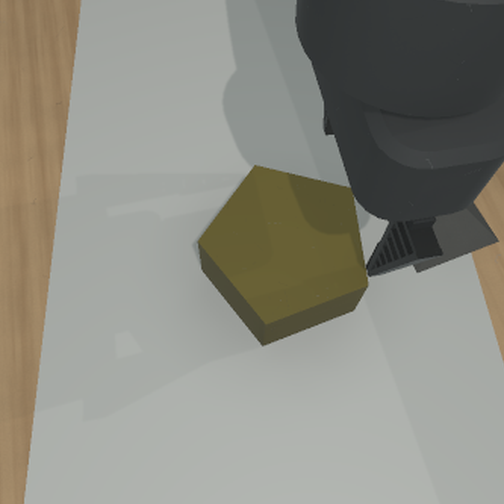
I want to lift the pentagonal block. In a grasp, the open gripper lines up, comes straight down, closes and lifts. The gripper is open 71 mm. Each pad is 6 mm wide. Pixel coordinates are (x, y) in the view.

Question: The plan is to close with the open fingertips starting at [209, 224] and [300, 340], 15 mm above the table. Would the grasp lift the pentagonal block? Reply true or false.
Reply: true
